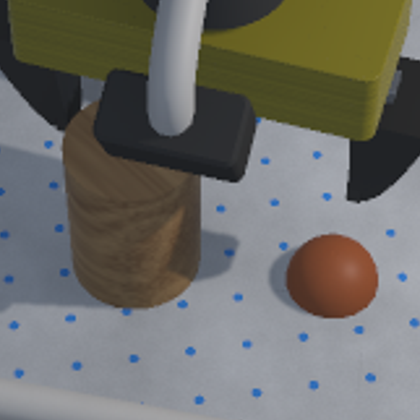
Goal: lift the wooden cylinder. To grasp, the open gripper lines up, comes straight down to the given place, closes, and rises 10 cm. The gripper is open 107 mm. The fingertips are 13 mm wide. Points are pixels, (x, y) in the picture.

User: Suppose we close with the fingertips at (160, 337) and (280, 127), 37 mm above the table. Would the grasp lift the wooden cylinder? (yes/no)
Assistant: no
